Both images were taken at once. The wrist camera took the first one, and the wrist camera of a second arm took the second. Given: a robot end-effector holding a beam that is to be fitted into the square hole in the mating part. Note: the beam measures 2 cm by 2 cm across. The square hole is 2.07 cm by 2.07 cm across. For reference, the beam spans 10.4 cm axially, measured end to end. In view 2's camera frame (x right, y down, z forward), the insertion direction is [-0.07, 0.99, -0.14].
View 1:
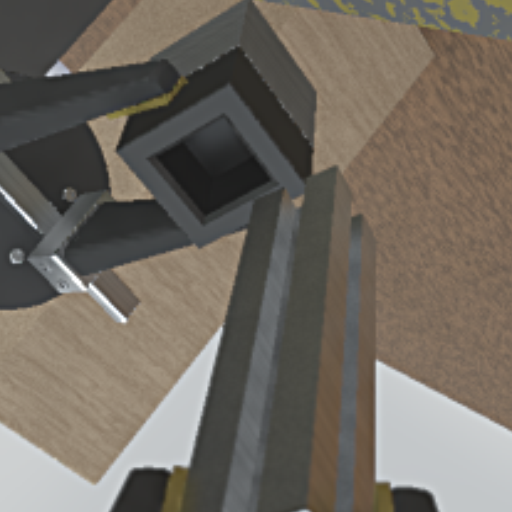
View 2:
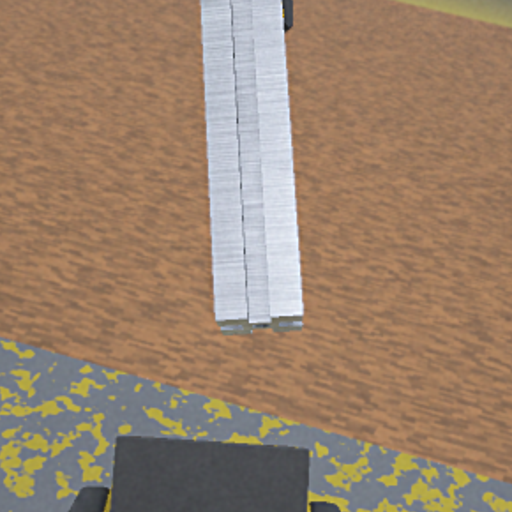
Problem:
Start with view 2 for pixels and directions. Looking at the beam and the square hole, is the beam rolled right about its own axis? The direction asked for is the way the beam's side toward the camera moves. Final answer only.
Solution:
No
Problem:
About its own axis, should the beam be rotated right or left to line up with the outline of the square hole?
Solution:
Right
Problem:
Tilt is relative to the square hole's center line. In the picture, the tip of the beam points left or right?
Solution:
right
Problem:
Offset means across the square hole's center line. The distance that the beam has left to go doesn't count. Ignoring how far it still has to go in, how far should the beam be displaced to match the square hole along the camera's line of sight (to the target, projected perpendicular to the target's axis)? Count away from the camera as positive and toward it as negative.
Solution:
-24.7 mm
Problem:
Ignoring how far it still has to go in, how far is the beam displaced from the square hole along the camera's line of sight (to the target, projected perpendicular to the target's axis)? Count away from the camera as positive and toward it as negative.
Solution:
+24.7 mm
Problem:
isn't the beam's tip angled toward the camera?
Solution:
yes
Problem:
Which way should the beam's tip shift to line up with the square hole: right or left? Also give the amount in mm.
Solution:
9.0 mm left
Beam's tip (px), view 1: (315, 219)
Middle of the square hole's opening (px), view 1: (213, 171)
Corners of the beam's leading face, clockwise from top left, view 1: (254, 199), (337, 164), (376, 240), (295, 272)
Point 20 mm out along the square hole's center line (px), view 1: (203, 216)
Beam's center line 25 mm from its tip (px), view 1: (308, 277)
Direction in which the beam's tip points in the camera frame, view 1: [0.09, -0.48, 0.87]
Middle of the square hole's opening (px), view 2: (213, 441)
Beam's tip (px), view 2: (260, 325)
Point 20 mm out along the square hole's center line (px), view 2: (219, 343)
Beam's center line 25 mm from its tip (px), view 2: (255, 226)
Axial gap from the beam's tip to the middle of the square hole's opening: 28.2 mm
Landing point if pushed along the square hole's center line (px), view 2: (254, 443)
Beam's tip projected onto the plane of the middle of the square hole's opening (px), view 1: (318, 155)
